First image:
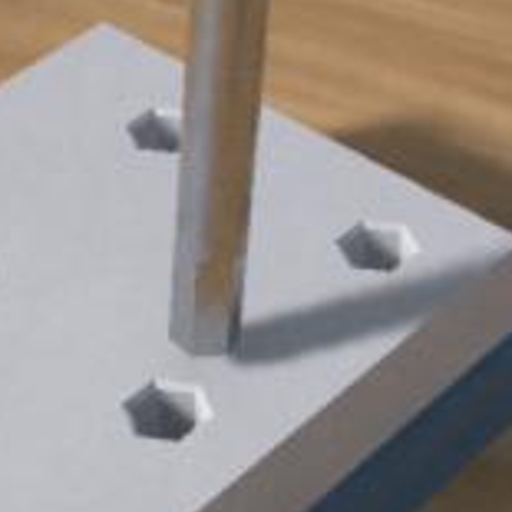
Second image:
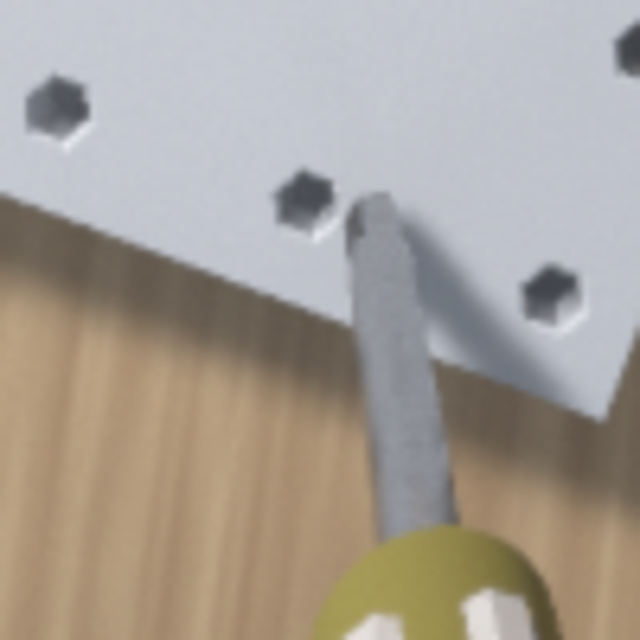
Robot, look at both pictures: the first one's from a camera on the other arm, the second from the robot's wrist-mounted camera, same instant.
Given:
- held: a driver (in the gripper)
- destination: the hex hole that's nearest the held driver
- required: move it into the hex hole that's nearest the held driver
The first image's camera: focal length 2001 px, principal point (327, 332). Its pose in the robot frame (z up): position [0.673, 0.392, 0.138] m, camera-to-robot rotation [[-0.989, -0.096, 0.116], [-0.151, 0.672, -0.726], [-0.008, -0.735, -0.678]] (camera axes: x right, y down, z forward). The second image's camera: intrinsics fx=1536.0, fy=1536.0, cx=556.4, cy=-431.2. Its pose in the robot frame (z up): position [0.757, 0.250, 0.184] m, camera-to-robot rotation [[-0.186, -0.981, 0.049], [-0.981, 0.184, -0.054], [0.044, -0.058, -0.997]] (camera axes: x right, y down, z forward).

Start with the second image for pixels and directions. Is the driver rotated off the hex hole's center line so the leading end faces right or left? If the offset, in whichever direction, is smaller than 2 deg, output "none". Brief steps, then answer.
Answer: Leading end at (373, 217)
50 mm back along its center line: (415, 519)
If it were straight, that would be at (319, 479)
The difference has a component of 103.9 px right
At about 14.34 px/mm, that's 103.9 / 14.34 = 7.2 mm
Its rear end leans asin(7.2 / 50) = 8° that way, so its leading end points left
Final answer: Left

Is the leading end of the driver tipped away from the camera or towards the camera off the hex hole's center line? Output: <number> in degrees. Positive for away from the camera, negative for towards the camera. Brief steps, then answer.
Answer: Leading end at (373, 217)
50 mm back along its center line: (415, 519)
If it were straight, that would be at (319, 479)
The difference has a component of 20.1 px away from the camera
At about 14.92 px/mm, that's 20.1 / 14.92 = 1.3 mm
Its rear end leans asin(1.3 / 50) = 1° that way, so its leading end points towards the camera
Final answer: -1

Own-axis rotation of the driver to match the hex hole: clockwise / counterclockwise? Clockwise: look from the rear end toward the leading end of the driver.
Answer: Clockwise
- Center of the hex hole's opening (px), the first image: (167, 410)
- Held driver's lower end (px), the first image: (204, 340)
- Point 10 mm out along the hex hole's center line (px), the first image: (159, 320)
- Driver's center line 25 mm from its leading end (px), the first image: (223, 79)
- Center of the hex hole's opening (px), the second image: (307, 206)
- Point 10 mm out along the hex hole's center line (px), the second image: (295, 242)
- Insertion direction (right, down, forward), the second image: [-0.04, 0.06, 1.00]
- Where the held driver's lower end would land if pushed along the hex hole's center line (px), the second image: (374, 210)
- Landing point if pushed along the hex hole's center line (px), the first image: (205, 357)

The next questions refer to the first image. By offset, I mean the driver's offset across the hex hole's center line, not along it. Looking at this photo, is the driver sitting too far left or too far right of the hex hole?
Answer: It's sitting too far right.

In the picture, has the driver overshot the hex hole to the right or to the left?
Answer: It has overshot to the right.
